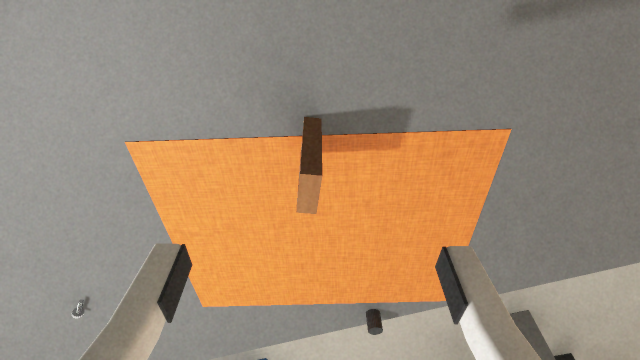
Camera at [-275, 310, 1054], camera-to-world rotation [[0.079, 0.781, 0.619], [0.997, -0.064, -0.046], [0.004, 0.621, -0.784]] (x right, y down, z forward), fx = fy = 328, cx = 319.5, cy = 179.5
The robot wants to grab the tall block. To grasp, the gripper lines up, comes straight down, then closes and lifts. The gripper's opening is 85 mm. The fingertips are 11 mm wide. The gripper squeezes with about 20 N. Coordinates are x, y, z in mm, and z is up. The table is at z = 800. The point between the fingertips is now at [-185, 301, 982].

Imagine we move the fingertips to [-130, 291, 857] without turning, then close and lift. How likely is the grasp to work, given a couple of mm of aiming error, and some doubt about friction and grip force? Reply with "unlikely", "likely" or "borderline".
likely

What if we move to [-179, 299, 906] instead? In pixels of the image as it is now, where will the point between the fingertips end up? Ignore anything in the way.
[313, 149]

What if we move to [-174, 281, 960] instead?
[270, 232]
